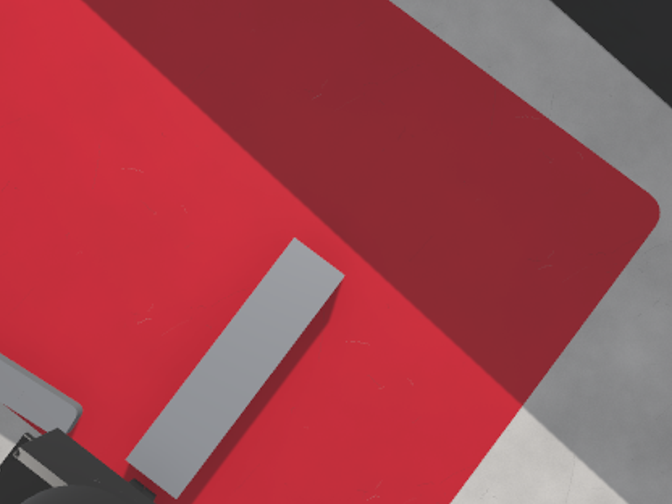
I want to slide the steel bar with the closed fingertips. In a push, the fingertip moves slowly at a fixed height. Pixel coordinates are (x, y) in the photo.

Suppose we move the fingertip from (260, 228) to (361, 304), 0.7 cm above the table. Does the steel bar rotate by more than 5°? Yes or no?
Yes
